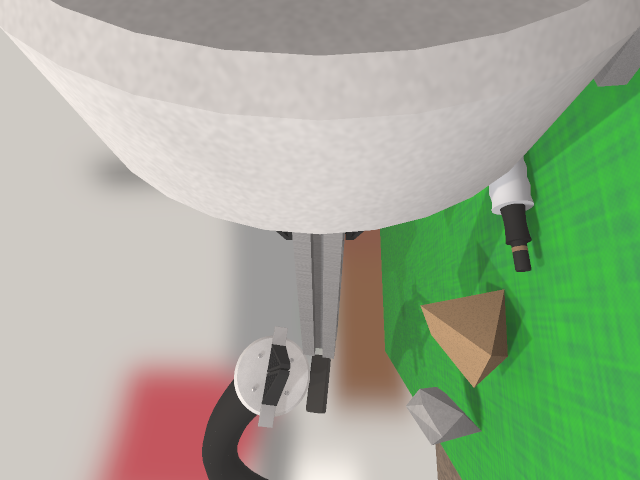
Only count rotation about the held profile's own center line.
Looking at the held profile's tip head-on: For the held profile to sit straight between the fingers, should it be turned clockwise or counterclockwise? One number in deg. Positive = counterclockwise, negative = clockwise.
-9
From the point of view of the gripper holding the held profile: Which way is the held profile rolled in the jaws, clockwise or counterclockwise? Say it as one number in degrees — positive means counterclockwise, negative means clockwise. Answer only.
-9
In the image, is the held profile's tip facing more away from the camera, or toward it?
away
